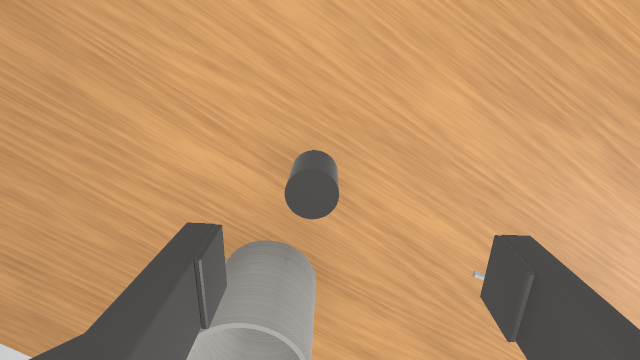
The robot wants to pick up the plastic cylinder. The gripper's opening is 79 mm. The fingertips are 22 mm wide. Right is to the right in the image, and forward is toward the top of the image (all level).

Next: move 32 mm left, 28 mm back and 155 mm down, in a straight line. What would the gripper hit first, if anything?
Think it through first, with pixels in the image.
Path of the gripper's tip: [355, 261] to [297, 174]
Height above the table: 161 mm to 6 mm
Nothing is in the way.
Answer: Nothing
